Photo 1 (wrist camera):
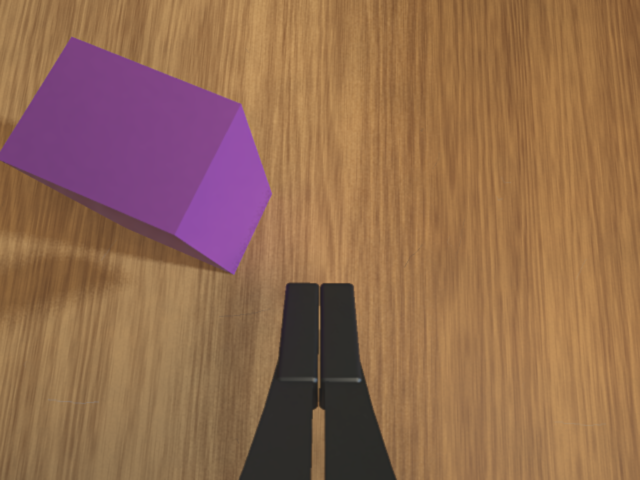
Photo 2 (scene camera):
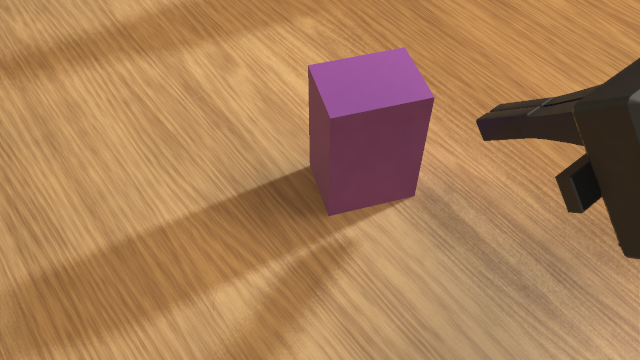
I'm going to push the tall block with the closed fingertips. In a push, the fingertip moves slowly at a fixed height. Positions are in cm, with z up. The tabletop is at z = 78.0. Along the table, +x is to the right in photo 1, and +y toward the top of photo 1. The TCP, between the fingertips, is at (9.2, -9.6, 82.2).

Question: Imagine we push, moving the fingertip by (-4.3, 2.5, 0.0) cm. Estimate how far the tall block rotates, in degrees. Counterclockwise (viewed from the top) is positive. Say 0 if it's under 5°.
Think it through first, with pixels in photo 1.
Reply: The push goes from (319, 297) to (170, 211).
In photo 1, it goes mostly left.
The center of mass is at (169, 180). Projected to the push's height, it's at (160, 171).
The push's line passes below the center of mass.
Pushing left, below the center of mass, turns it clockwise.
Answer: -24
